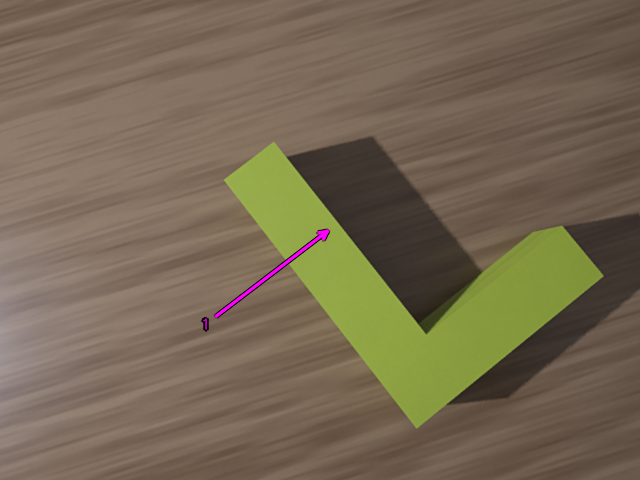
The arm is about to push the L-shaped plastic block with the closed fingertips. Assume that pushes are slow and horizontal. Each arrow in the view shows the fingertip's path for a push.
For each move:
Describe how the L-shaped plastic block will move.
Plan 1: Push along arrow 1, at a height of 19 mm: It slides, and turns clockwise by about 20° (seen from above).
